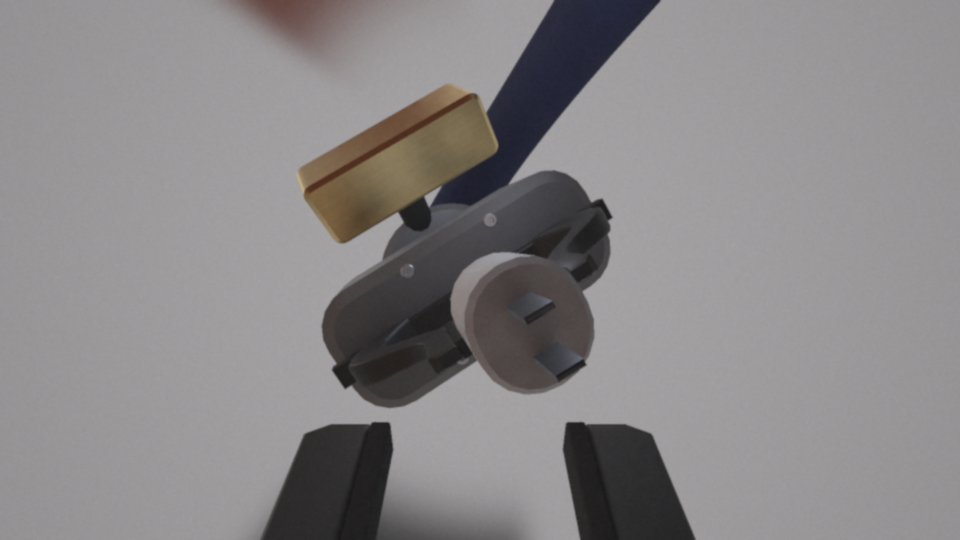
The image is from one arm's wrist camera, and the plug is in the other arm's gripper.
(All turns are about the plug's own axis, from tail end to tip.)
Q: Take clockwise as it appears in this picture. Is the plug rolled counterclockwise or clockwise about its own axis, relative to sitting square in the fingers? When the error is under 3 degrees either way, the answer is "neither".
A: neither

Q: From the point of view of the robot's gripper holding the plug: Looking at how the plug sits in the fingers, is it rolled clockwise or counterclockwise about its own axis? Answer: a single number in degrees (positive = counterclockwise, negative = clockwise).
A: 2

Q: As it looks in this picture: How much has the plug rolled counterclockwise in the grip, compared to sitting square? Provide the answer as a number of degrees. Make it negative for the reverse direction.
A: -2
